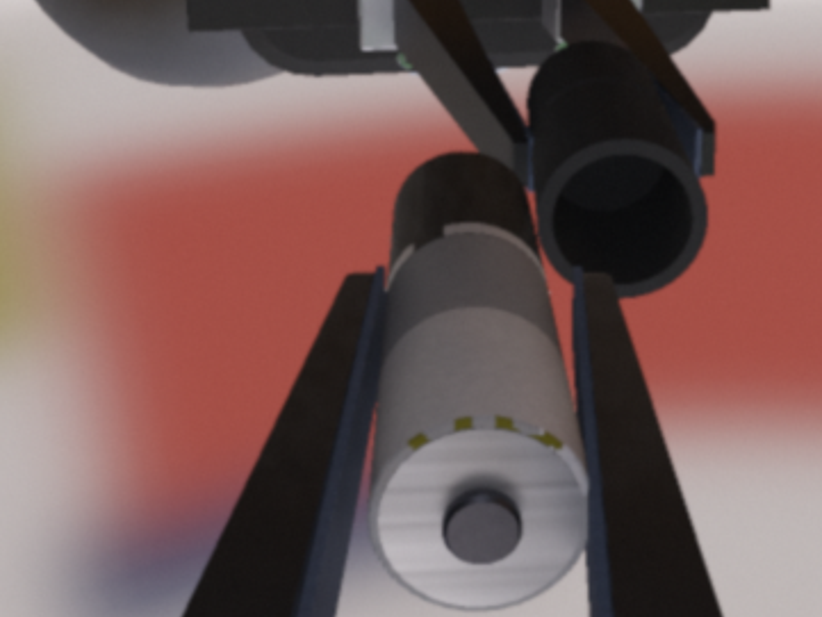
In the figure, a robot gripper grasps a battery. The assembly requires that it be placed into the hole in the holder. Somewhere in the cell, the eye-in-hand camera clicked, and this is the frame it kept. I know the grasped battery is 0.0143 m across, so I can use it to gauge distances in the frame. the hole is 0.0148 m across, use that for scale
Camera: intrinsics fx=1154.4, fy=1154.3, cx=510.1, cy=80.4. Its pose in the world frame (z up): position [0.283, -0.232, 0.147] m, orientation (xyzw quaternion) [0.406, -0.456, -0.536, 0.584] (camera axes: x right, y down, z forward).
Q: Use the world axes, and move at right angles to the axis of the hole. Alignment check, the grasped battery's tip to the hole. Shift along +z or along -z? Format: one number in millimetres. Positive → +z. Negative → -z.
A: 2.7

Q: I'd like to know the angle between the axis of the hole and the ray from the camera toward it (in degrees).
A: 24°

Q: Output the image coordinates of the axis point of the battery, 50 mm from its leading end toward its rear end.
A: (481,520)

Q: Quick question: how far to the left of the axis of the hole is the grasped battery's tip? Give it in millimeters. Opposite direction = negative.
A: 16.6

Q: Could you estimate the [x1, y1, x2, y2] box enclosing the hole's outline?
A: [552, 154, 692, 284]

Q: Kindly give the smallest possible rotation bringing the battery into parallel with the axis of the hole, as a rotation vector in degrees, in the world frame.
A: [0, 0, 3]

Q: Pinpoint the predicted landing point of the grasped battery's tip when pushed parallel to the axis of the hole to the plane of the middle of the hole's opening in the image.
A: (462,211)

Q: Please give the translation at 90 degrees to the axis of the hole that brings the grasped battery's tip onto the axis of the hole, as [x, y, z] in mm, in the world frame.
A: [-0.1, -16.6, 2.7]

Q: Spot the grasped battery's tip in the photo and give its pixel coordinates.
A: (462,214)

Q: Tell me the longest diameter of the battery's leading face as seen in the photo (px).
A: 137 px

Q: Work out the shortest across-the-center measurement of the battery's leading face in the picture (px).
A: 127 px

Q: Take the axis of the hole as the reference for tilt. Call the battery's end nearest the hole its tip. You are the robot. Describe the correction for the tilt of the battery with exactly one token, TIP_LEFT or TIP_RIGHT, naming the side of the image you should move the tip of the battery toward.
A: TIP_RIGHT

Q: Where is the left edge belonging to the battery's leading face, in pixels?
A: (393,222)

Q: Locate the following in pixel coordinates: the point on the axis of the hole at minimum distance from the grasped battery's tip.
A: (623,223)

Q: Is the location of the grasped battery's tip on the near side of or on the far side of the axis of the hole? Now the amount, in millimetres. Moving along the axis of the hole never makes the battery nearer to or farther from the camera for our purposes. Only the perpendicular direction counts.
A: Near side, 2.8 mm

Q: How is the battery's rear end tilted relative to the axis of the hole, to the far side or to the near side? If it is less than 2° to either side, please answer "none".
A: none

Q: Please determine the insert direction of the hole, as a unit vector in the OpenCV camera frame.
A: [-0.01, -0.28, 0.96]

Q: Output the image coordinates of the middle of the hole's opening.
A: (622,220)

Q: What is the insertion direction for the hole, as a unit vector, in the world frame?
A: [-1.00, 0.00, -0.02]

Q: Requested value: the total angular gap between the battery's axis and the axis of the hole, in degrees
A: 3°
